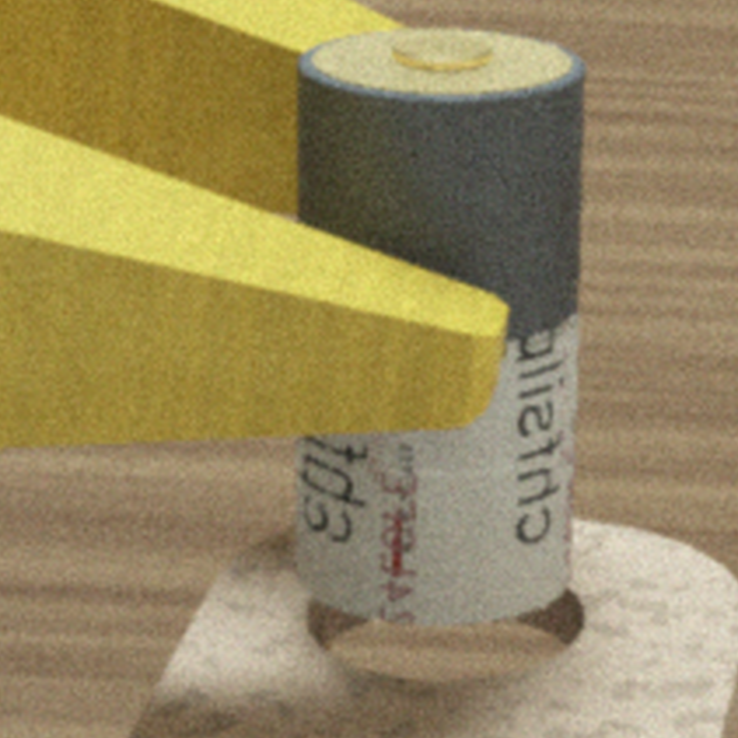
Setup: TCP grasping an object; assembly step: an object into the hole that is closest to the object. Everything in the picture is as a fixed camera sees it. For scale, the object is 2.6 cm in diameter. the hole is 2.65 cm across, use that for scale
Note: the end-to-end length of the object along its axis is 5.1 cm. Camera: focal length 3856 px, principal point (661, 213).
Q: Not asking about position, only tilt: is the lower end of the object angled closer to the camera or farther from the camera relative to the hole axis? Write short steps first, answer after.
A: If it were straight, the object would be seen about 64° from end-on
It's seen about 68° from end-on
Its top leans 68 - 64 = 4° farther from the camera, so its lower end points closer to the camera
So: Closer
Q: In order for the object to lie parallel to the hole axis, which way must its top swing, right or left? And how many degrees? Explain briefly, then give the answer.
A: Lower end at (434, 575)
50 mm back along its center line: (442, 60)
If it were straight, that would be at (437, 72)
The difference has a component of 4.3 px right
At about 11.12 px/mm, that's 4.3 / 11.12 = 0.4 mm
Its top leans asin(0.4 / 50) = 0° that way
So: 0°
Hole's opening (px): (445, 615)
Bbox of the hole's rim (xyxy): [305, 554, 585, 680]
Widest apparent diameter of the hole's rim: 280 px
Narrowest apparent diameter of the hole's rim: 126 px
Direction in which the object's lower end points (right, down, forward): [-0.03, 0.96, 0.28]
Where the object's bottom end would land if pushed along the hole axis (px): (433, 616)
